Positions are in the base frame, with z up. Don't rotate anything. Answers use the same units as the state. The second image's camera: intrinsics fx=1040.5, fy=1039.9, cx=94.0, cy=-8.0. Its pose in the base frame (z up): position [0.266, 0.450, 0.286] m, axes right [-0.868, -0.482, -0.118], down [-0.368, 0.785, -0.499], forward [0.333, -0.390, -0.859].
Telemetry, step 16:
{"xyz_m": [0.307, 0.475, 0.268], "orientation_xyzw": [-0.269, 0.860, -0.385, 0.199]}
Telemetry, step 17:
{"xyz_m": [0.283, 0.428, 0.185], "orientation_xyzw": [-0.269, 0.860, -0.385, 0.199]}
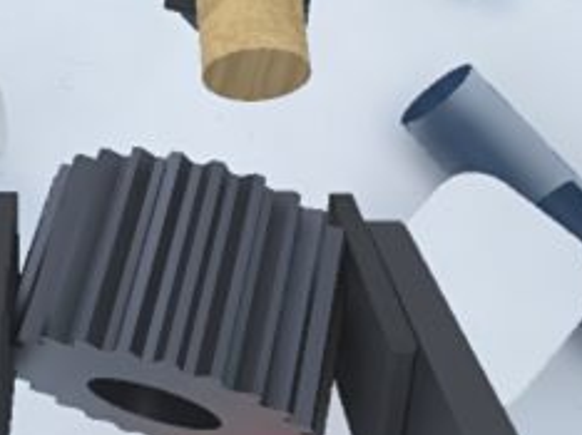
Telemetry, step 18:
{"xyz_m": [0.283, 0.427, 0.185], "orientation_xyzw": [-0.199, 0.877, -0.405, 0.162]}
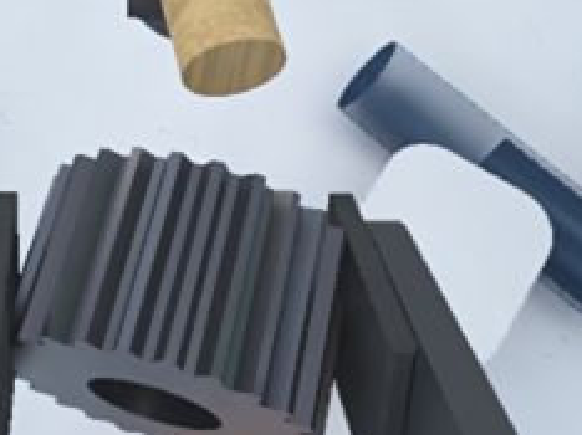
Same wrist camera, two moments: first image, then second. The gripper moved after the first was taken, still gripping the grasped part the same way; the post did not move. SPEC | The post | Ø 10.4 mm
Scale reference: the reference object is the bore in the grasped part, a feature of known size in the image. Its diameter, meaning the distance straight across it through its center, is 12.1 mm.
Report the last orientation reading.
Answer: [-0.199, 0.877, -0.405, 0.162]
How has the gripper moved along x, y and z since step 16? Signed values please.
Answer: [-0.024, -0.048, -0.083]
